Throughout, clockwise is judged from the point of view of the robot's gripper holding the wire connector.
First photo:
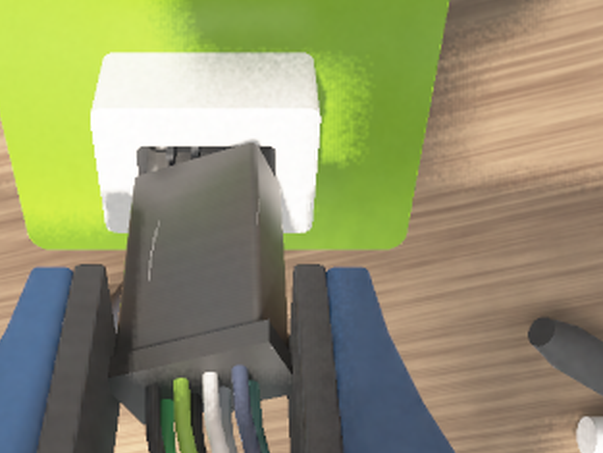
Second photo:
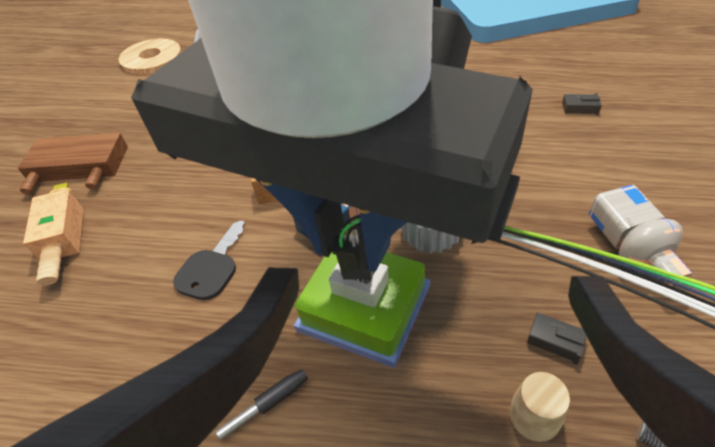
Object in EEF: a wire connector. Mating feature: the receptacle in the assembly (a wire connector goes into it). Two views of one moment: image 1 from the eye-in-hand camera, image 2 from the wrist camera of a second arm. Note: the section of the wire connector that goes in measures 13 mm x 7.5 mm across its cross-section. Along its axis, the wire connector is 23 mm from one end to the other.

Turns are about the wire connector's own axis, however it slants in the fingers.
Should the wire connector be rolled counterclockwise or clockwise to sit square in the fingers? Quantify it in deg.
22° clockwise

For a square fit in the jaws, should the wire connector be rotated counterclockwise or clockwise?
clockwise

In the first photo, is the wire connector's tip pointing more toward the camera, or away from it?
away
